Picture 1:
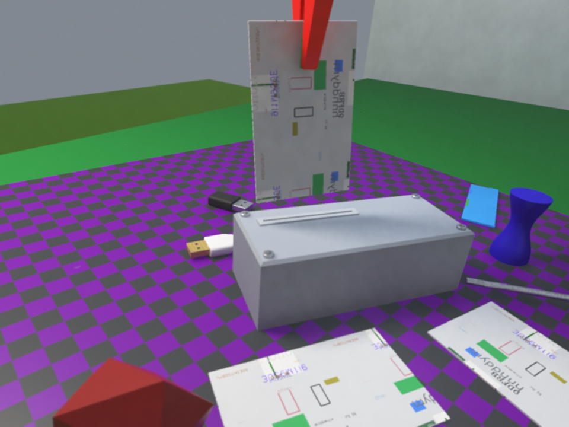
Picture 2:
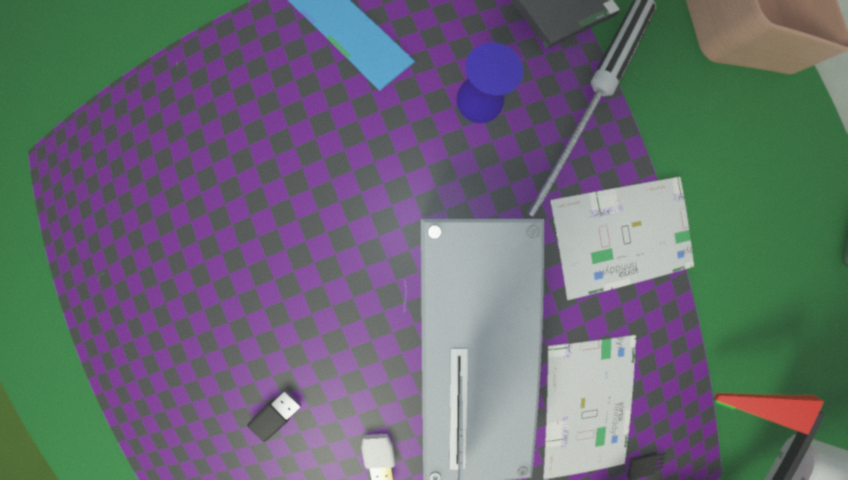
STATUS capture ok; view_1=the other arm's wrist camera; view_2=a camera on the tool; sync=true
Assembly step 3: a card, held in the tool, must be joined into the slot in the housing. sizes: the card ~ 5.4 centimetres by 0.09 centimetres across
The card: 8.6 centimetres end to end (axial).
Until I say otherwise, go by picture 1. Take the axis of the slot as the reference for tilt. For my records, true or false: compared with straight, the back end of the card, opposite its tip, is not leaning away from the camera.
False

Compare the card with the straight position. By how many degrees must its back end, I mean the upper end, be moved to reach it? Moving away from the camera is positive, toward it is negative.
-3°

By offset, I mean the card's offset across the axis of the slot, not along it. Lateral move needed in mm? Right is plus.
4.0 mm

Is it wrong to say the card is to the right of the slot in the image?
Yes

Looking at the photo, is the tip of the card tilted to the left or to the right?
To the right.

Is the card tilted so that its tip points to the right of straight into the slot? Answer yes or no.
yes

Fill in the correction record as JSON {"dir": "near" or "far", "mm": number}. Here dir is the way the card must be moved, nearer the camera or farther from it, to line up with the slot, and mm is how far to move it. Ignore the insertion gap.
{"dir": "far", "mm": 1.5}

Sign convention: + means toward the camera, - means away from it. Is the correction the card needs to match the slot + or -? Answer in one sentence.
The correction is -.
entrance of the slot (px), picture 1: (309,215)
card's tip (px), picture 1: (304,196)
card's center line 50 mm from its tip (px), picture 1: (304,101)
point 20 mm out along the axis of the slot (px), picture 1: (313,182)
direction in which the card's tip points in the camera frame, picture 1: [0.02, 0.92, 0.40]
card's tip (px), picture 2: (459,433)
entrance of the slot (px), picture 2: (458,413)
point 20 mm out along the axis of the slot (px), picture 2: (462,433)
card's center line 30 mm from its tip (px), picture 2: (459,474)
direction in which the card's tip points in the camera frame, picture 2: [0.07, -0.08, 0.99]
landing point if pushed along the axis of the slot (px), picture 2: (457,421)
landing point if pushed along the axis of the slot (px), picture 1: (302,216)

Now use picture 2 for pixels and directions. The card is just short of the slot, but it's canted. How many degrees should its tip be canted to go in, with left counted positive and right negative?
+6°

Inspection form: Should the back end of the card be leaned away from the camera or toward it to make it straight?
The back end should be leaned 2° toward the camera.

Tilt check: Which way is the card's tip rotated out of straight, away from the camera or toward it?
The tip is rotated 2° toward the camera.

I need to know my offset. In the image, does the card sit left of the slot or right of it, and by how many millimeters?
Left of it, 1.2 mm
